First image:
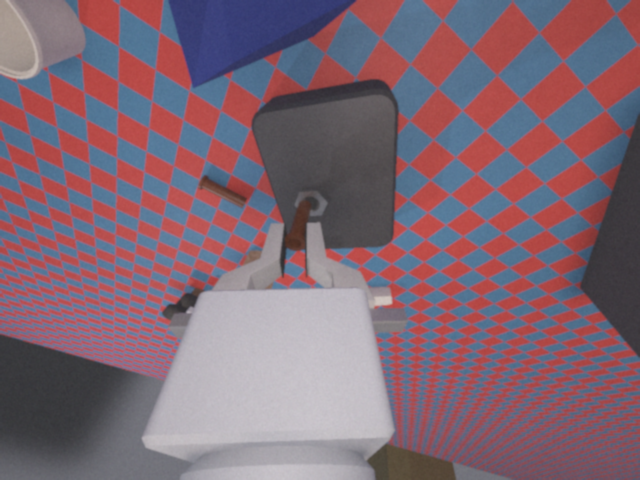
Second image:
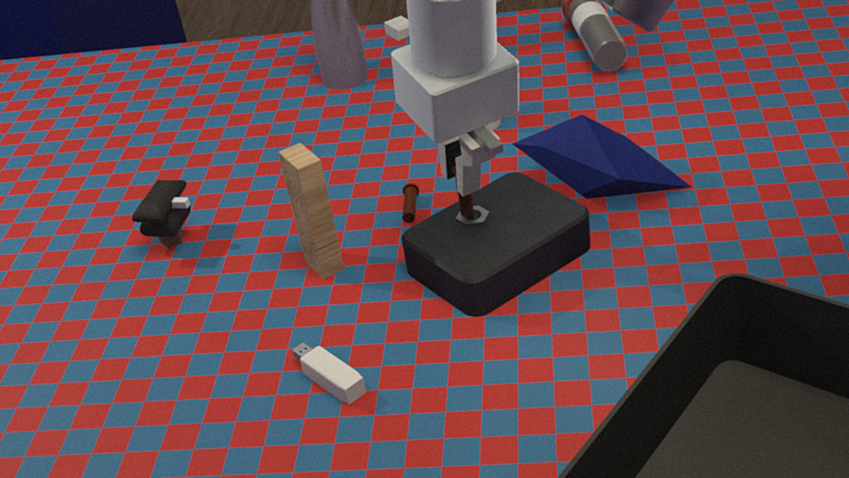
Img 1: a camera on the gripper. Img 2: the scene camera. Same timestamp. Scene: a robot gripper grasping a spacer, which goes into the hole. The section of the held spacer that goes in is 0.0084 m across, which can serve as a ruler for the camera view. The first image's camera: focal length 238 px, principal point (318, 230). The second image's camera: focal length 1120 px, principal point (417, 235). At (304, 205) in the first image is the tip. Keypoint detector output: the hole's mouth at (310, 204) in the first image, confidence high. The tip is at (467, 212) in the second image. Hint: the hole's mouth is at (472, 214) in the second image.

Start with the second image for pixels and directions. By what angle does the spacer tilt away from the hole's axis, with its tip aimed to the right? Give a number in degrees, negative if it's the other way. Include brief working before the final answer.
Tip at (467, 212)
10 mm back along its center line: (465, 199)
If it were straight, that would be at (465, 199)
The difference has a component of 0.0 px to the right
At about 1.65 px/mm, that's 0.0 / 1.65 = 0.0 mm
Its back end leans asin(0.0 / 10) = 0° that way
=> 0

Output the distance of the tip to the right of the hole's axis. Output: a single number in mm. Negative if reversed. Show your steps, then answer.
Tip at (467, 212), hole at (472, 214)
Gap along the axis ≈ 0.1 mm
Pushed straight in, it lands at (467, 213)
Its miss has a component of 4.9 px to the left
Scale that way ≈ 1.64 px/mm
Offset = 4.9 / 1.64 = 3.0 mm
=> -3.0
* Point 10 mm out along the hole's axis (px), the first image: (308, 214)
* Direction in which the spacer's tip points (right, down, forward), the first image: [0.12, -0.65, 0.75]
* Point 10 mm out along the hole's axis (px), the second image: (470, 201)
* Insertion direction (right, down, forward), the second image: [0.13, 0.81, 0.58]
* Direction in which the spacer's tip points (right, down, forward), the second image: [0.13, 0.81, 0.58]
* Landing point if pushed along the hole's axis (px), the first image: (304, 205)
